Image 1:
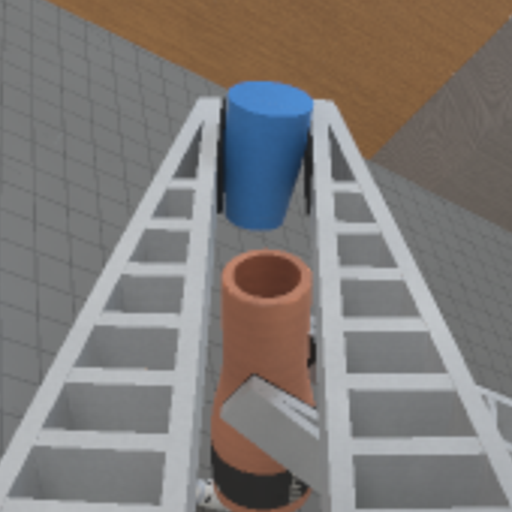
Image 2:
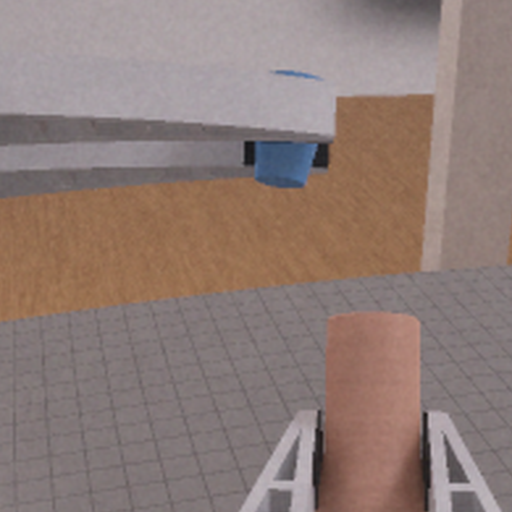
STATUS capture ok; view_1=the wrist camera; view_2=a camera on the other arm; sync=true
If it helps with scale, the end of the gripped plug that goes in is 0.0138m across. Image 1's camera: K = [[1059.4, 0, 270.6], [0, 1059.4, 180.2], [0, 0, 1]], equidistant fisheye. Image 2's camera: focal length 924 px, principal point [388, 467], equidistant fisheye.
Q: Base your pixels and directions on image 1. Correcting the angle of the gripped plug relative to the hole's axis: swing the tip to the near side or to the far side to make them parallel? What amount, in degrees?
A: 6° to the far side
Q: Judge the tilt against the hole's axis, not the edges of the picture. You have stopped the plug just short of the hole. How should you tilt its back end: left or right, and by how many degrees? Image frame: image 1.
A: Left, 6°
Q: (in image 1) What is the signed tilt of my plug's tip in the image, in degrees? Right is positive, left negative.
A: -6°
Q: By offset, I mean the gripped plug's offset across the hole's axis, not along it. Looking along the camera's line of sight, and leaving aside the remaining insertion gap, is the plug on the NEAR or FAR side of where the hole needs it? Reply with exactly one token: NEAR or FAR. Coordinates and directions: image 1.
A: NEAR
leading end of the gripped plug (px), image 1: [254, 215]
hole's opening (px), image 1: [267, 275]
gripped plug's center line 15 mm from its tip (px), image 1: [265, 139]
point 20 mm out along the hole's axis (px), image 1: [268, 197]
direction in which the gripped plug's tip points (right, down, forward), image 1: [-0.13, 0.88, 0.46]
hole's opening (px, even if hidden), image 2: [373, 320]
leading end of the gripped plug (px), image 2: [280, 182]
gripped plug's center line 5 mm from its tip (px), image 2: [283, 160]
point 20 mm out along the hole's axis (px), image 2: [375, 226]
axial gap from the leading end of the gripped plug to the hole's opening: 30 mm
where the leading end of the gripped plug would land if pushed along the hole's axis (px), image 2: [275, 319]
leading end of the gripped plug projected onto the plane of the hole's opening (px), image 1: [253, 339]
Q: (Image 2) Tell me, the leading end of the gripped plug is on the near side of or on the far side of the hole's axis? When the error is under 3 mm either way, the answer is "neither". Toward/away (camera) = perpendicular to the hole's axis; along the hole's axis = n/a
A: neither
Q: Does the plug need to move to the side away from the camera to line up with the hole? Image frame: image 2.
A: No
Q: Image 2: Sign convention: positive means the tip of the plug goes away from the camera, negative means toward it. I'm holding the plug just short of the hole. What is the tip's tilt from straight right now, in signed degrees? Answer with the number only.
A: 6
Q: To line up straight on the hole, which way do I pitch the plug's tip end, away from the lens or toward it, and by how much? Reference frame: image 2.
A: Toward the lens, 6°
